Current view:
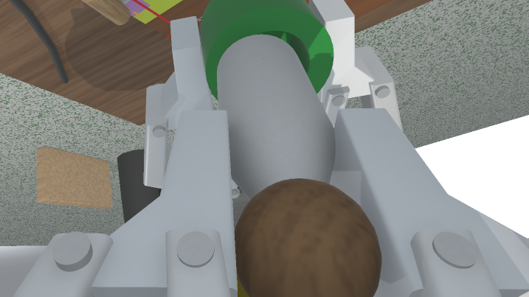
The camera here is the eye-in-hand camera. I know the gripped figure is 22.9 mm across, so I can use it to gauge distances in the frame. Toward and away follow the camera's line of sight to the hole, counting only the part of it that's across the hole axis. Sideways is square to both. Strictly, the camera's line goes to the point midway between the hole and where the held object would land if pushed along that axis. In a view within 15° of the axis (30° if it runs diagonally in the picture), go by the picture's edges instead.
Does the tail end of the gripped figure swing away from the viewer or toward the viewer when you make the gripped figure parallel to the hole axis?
Away
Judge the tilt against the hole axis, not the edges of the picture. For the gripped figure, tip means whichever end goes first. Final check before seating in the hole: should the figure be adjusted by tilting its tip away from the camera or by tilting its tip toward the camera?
It should be adjusted by tilting its tip 8° toward the camera.
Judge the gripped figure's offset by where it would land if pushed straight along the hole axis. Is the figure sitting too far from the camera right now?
No
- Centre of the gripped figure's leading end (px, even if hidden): (258, 73)
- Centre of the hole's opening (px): (269, 67)
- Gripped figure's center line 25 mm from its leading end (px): (270, 121)
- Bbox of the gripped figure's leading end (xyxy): [218, 35, 298, 107]
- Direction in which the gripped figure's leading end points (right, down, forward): [0.02, -0.48, 0.88]
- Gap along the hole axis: 6.0 mm
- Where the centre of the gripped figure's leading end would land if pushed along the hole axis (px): (254, 62)
